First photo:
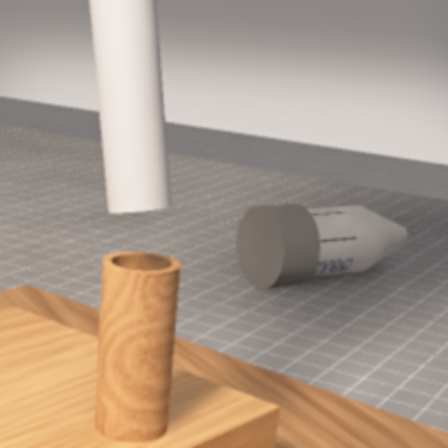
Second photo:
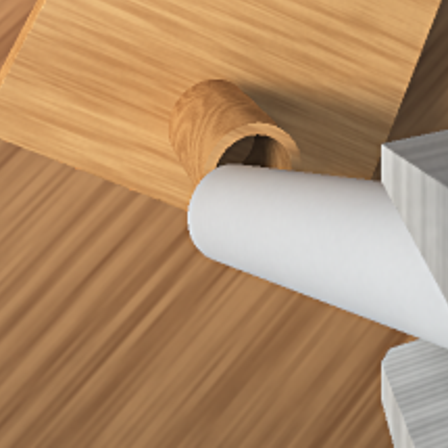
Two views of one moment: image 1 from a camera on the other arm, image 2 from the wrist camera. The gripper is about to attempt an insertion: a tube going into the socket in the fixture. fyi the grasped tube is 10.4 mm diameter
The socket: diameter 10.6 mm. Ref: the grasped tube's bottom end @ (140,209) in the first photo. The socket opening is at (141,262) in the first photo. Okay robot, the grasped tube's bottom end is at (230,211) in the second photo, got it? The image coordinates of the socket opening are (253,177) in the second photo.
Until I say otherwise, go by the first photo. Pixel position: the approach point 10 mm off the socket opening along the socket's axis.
(145,204)
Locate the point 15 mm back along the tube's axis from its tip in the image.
(132,114)
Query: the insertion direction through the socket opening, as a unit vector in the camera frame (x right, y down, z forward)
[-0.06, 0.91, 0.40]
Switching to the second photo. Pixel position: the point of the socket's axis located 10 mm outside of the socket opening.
(271,200)
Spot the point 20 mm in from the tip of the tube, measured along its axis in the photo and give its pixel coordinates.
(293,227)
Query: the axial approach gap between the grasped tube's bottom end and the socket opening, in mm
10.2
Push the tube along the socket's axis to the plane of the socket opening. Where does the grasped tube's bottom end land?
(214,187)
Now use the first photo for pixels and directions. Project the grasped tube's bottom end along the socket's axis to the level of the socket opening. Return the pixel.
(136,270)
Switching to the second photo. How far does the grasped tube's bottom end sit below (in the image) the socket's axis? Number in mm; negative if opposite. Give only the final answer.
+0.7
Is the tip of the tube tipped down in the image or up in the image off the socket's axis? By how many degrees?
11° down
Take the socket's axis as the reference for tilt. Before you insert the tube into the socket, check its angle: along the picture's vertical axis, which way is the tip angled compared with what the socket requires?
Down
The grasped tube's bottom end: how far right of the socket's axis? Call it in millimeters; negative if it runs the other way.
-5.1
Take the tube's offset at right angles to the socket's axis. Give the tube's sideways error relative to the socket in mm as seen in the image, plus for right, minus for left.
-5.1 mm
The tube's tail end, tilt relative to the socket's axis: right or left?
Right
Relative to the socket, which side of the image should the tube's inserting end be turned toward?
Right
